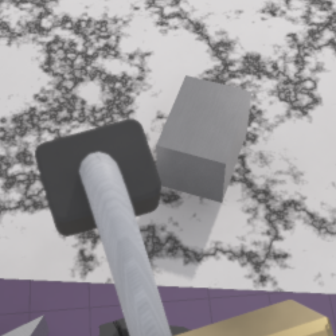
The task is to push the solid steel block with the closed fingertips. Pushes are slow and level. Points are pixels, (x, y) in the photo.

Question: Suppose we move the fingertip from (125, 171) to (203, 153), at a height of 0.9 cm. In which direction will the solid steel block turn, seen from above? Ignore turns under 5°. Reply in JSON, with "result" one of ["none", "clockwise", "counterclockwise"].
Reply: {"result": "counterclockwise"}
